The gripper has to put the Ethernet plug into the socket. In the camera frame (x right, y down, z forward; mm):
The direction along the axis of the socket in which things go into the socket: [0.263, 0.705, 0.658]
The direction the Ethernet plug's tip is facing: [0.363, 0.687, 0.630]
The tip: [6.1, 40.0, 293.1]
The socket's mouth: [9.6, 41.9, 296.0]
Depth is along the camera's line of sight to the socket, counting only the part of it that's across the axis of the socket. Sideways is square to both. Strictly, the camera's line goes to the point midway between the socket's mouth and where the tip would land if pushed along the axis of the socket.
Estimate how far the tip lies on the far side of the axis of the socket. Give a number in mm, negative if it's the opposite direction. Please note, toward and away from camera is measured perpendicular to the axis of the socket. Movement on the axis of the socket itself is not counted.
-0.1
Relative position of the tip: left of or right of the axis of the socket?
left
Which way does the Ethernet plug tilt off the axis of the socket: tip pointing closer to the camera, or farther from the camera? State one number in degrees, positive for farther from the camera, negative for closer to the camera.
-2
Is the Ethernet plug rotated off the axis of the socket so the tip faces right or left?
right
